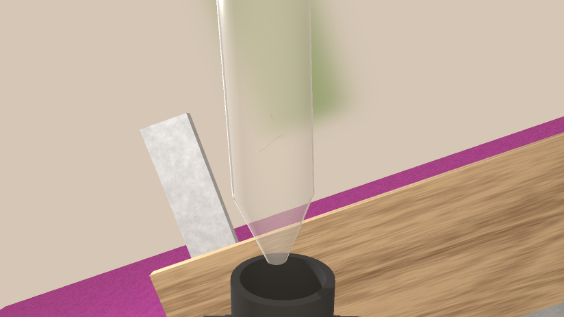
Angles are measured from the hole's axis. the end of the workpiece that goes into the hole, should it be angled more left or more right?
left
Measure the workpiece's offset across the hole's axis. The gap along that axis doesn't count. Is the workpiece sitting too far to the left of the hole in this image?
Yes
